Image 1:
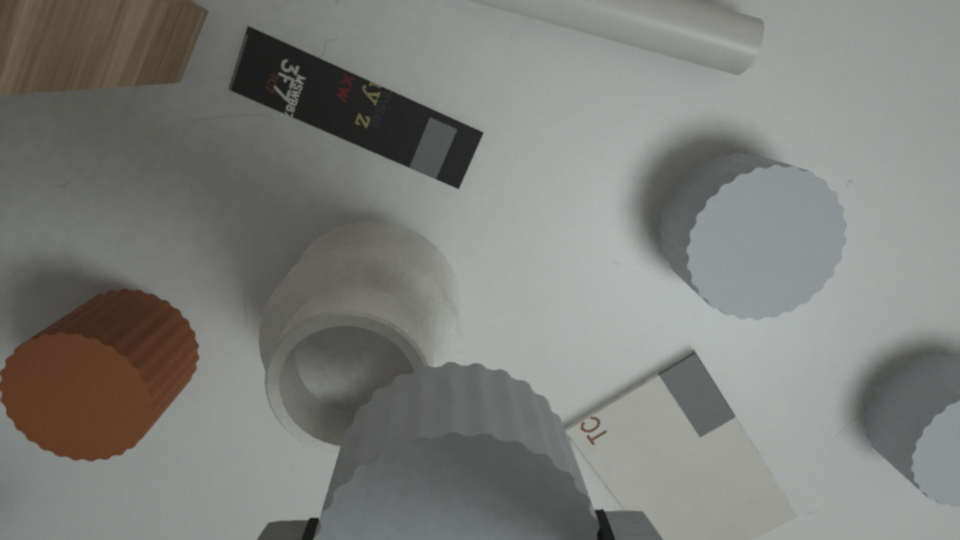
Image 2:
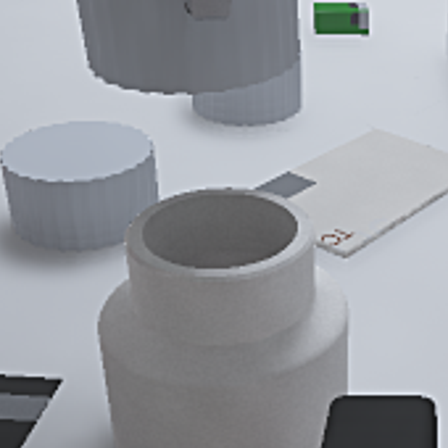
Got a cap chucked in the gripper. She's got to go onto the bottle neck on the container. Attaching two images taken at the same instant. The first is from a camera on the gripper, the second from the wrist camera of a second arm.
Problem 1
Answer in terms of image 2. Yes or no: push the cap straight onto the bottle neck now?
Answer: No. Tilt the cap's rear end 3° right, pivoting on its leading end. Shift the cap 0.0025 m right and 0.0241 m towards the camera. Then guide it straight on.
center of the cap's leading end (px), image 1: (456,468)
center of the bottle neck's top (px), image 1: (348,388)
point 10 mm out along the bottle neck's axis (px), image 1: (340,412)
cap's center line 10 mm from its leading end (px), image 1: (457,503)
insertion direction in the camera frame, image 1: [-0.04, -0.32, 0.95]
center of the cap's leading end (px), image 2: (197,56)
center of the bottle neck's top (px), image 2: (221,228)
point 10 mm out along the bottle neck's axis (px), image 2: (218,185)
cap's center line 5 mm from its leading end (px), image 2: (194,33)
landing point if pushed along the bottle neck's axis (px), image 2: (205,176)
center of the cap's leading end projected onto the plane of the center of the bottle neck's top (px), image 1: (455,390)
